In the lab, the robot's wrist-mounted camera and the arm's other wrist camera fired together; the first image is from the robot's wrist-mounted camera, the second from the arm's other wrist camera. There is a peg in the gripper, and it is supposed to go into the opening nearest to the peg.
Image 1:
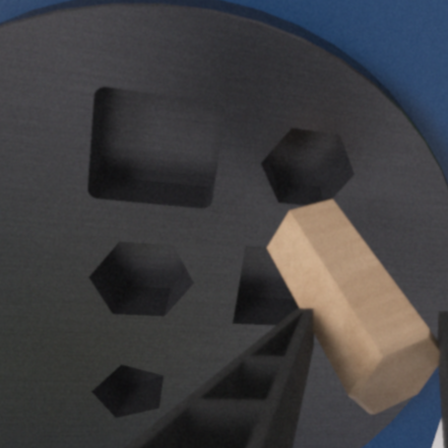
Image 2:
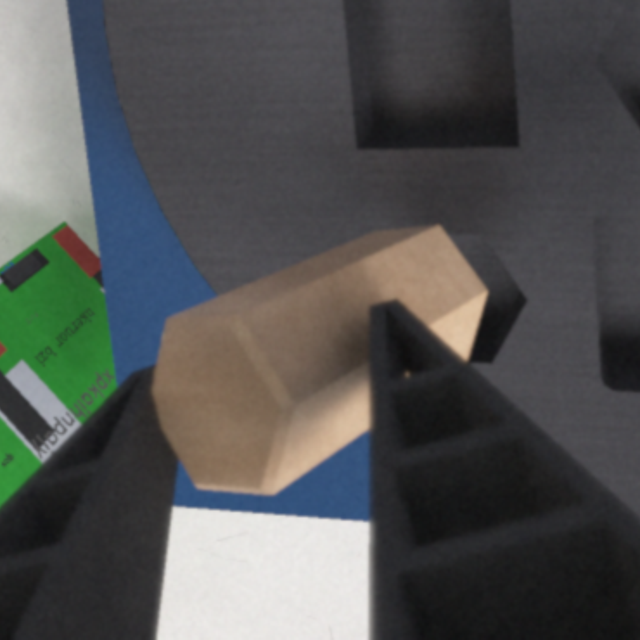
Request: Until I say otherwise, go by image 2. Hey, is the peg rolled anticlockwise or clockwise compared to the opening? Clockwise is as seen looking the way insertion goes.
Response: anticlockwise
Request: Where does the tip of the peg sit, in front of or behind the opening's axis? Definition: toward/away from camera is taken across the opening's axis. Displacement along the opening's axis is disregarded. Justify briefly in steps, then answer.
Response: Image 2: tip at (423, 292), opening at (448, 298)
Image 1: tip at (308, 233), opening at (308, 168)
Let g be the gap along the axis, d the offset away from image 2's camera, and s the offset to the right in image 2
s ≈ -3.7 mm
In image 2 it looks 0.4 mm out along the axis: 0.44 g + 0.9 d + 0.02 s = 0.4
In image 1 it looks 15.0 mm out along the axis: 0.42 g - 0.67 d - 0.61 s = 15.0
Solving: g = 17.5 mm, d = -8.0 mm
So: in front
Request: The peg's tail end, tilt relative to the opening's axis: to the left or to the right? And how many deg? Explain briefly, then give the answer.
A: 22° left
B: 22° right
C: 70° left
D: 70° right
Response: Tip at (423, 292)
30 mm back along its center line: (291, 363)
If it were straight, that would be at (378, 405)
The difference has a component of 97.2 px to the left
At about 8.85 px/mm, that's 97.2 / 8.85 = 11.0 mm
Its tail end leans asin(11.0 / 30) = 22° that way, so its tip points to the right
So: A
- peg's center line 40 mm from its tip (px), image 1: (391, 360)
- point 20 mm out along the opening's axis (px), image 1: (315, 205)
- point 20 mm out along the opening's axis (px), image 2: (427, 360)
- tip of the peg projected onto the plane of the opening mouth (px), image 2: (442, 245)
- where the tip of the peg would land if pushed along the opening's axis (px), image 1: (303, 199)
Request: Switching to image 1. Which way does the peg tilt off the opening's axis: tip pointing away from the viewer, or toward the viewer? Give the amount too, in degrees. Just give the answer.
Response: toward, 13°
